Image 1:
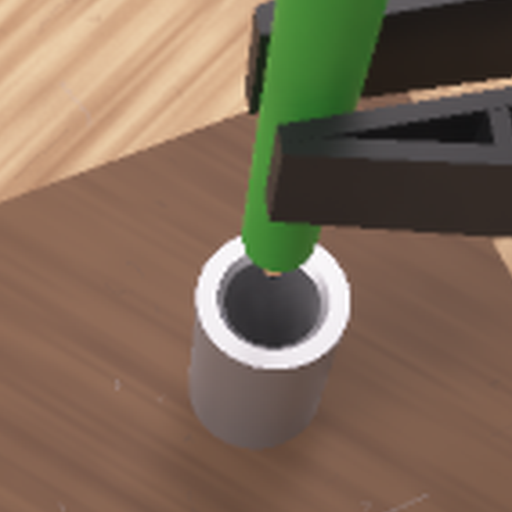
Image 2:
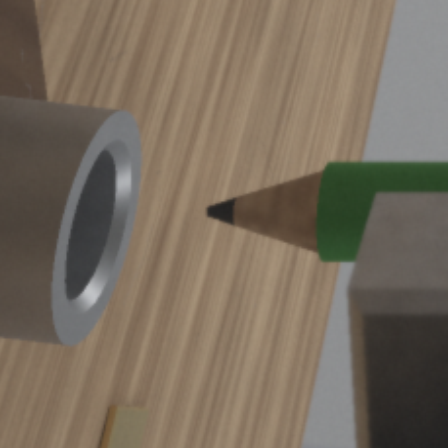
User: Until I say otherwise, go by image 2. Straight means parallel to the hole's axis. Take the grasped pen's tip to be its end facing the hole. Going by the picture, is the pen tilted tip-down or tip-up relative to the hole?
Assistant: tip-down

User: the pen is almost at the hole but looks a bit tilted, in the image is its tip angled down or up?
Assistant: its tip is angled down.

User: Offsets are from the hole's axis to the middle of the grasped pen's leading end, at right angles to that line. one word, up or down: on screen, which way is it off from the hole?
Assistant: up

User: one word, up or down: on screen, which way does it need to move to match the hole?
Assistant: down

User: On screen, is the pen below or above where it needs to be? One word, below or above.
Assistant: above
